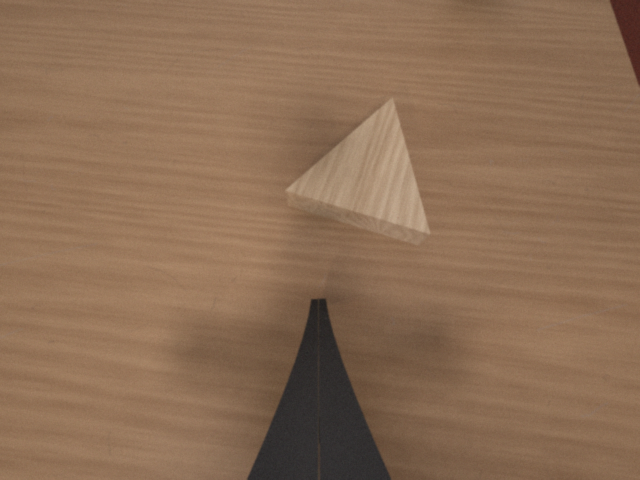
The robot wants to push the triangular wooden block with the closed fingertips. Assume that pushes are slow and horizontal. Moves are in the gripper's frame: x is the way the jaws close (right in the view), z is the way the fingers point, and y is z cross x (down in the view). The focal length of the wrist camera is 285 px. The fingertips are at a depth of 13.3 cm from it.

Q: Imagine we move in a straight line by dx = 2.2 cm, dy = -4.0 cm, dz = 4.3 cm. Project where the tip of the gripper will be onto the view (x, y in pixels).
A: (359, 194)

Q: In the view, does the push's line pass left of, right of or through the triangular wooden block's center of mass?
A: Through it

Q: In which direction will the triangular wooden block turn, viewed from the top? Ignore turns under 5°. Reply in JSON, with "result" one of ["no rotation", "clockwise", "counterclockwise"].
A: {"result": "no rotation"}
